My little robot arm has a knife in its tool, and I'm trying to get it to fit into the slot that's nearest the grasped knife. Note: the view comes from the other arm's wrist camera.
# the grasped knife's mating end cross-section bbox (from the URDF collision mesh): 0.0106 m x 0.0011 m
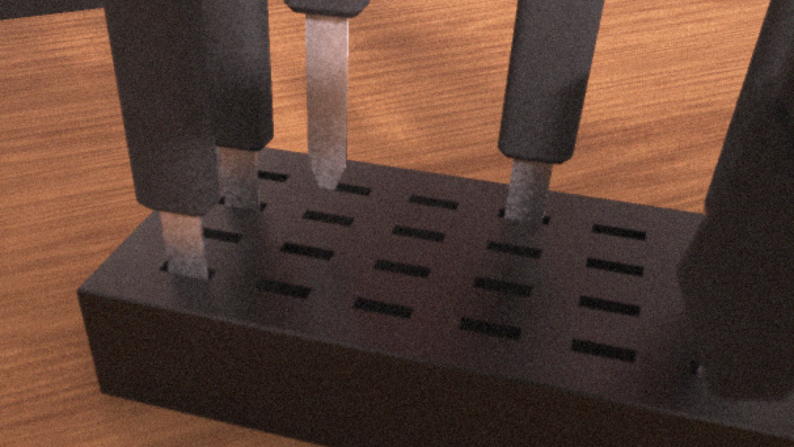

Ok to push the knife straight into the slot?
Yes. It's lined up and straight, so slide it straight in.
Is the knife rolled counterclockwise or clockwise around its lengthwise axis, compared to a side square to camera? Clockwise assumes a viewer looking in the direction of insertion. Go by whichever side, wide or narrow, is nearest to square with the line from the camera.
Clockwise
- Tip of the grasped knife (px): [327, 188]
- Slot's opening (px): [328, 218]
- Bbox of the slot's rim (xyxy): [301, 209, 355, 226]
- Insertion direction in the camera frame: [0.00, 0.76, 0.65]
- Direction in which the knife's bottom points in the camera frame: [0.00, 0.75, 0.66]
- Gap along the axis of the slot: 10 mm
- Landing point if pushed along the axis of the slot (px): [327, 219]
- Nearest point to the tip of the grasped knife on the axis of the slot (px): [328, 187]
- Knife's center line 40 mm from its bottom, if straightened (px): [326, 39]
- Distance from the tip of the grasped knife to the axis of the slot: 1 mm
